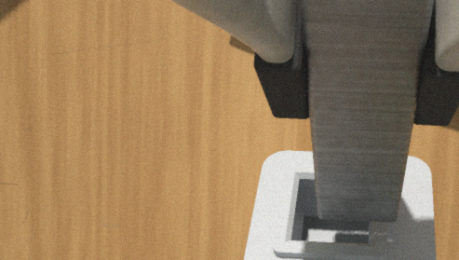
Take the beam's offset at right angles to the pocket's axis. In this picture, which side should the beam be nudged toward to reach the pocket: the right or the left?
It should be nudged toward the left.
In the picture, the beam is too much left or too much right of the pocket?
Too much right
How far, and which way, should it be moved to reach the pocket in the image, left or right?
7 mm left
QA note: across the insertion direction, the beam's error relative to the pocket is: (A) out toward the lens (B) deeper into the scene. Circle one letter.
B
